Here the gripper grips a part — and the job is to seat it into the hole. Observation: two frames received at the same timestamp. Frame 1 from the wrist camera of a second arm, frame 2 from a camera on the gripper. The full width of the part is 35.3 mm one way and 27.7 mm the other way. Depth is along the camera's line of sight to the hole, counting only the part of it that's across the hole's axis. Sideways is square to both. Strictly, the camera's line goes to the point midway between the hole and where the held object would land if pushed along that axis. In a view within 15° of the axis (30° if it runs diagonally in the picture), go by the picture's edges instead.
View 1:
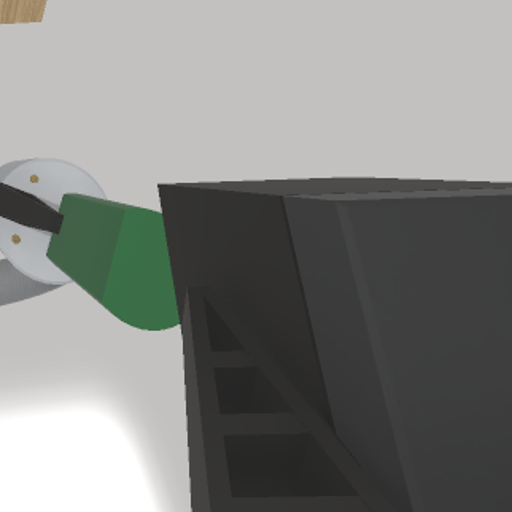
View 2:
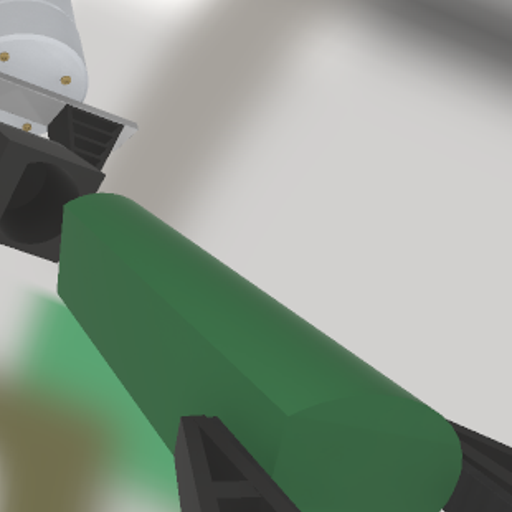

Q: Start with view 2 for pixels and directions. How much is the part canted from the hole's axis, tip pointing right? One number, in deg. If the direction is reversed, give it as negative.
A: -1
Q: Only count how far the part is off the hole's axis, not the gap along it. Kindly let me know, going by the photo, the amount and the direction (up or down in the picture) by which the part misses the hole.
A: Up, 8 mm
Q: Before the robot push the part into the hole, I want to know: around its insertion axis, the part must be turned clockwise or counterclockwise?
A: Clockwise
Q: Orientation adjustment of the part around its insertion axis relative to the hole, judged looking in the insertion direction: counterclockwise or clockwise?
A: clockwise
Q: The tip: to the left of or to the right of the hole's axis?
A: left
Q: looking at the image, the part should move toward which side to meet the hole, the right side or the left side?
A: the right side
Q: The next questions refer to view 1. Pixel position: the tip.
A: (145,267)
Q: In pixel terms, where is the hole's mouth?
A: (276,285)
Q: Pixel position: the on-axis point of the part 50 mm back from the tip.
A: (94,242)
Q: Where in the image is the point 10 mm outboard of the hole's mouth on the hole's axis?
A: (246,275)
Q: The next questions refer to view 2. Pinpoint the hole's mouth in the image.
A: (34,204)
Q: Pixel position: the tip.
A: (94,248)
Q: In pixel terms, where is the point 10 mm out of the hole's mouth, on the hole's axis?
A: (43,214)
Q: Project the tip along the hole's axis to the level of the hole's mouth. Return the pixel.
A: (32,185)
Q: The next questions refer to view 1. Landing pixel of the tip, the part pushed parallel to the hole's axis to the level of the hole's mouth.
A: (262,324)
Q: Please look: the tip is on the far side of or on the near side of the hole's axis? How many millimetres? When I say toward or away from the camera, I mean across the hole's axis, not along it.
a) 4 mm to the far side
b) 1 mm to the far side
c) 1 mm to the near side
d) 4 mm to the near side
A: c
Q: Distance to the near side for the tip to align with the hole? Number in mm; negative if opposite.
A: -1
